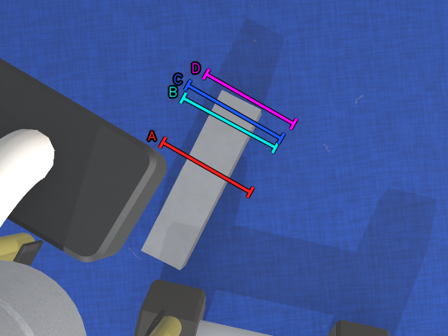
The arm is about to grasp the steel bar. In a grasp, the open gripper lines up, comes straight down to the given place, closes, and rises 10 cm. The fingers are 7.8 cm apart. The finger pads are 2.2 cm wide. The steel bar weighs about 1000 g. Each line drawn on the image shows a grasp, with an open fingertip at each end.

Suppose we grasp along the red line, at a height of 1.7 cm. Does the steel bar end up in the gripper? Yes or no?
Yes
